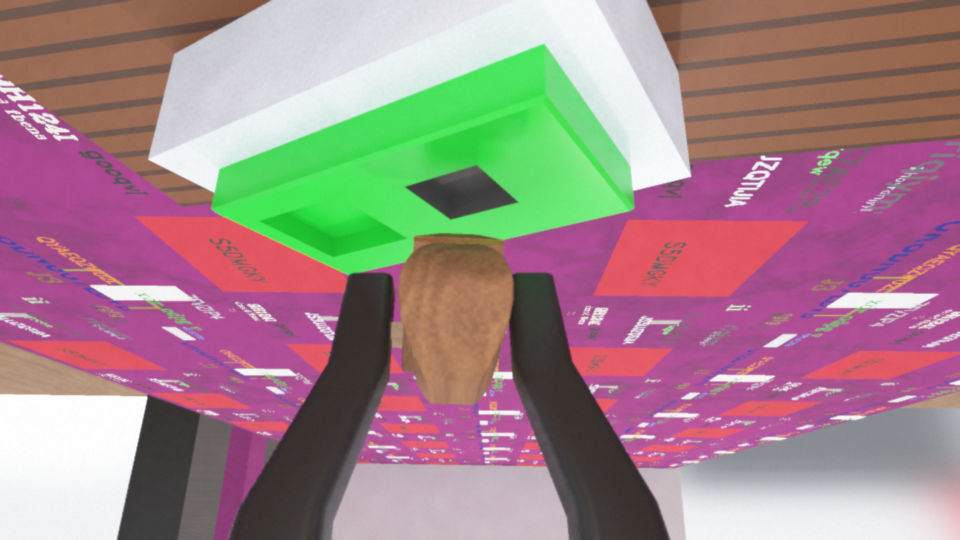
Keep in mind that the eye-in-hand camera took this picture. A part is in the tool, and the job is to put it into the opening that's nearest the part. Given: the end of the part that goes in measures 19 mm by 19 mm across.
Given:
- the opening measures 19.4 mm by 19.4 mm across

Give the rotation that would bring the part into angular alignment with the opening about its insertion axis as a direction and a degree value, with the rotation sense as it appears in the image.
anticlockwise 33 deg
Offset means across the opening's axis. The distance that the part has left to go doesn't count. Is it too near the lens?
No
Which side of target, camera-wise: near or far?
Far.
